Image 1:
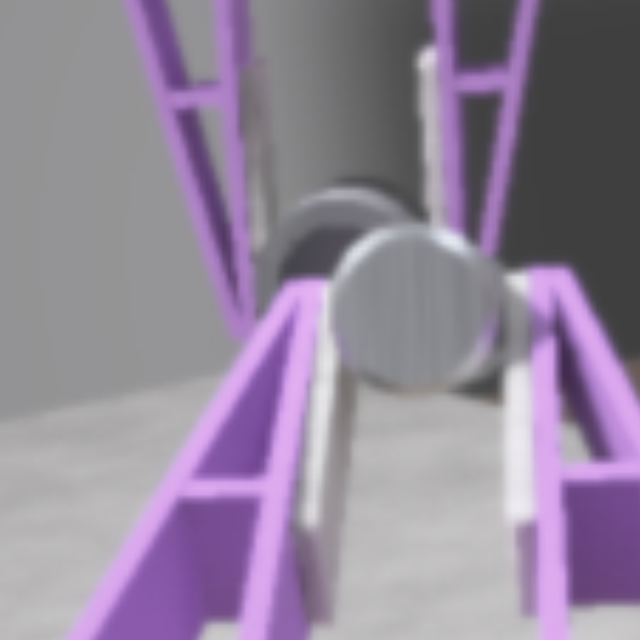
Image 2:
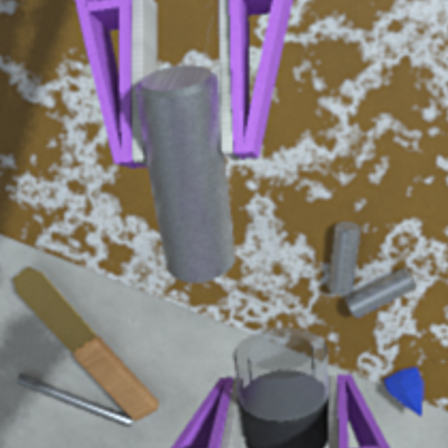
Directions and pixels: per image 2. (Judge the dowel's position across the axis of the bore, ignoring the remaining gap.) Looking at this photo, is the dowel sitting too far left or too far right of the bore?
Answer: It's sitting too far left.
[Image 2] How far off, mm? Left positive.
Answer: 14.1 mm
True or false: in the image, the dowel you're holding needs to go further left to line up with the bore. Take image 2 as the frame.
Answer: False
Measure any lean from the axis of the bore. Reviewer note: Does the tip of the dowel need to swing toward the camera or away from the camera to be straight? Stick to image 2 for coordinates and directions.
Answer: The tip needs to swing 11° toward the camera.
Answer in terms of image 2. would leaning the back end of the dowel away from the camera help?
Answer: yes
